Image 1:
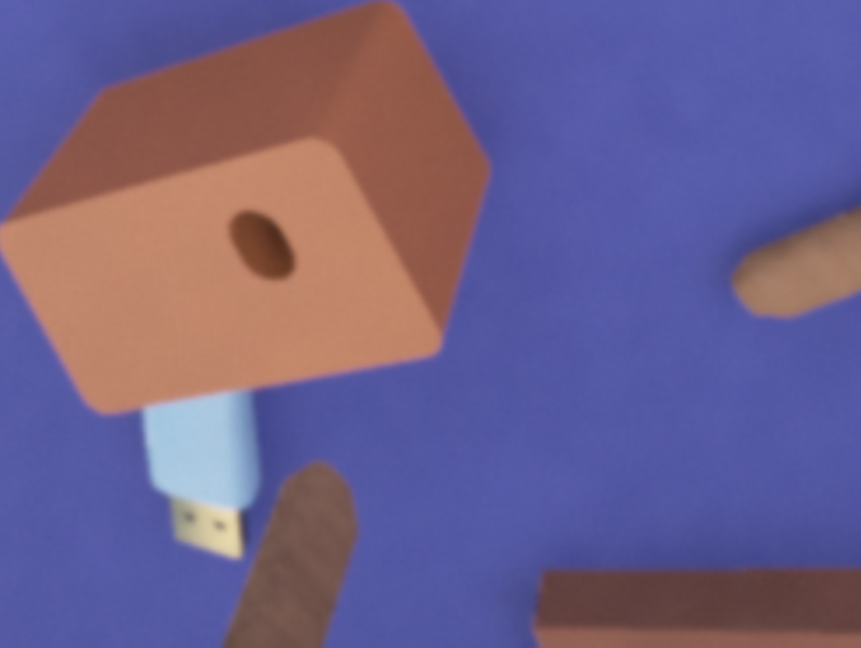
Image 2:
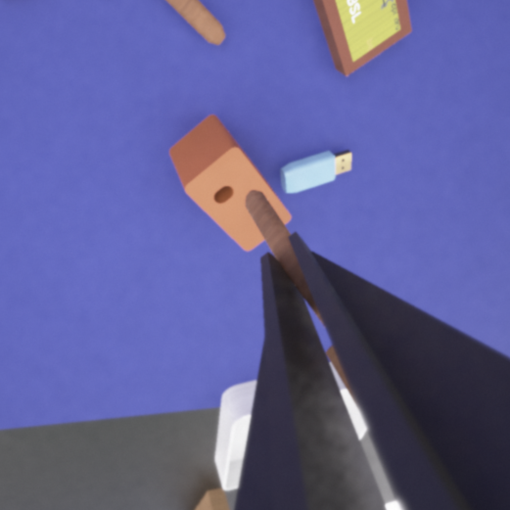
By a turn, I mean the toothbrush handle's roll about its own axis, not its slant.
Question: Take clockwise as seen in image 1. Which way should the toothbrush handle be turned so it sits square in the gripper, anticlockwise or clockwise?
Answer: Clockwise

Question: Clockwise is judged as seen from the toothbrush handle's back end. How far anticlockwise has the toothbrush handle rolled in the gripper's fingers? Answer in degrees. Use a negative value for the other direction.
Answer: 16

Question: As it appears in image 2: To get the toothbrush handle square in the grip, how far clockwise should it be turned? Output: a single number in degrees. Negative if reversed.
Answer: 16
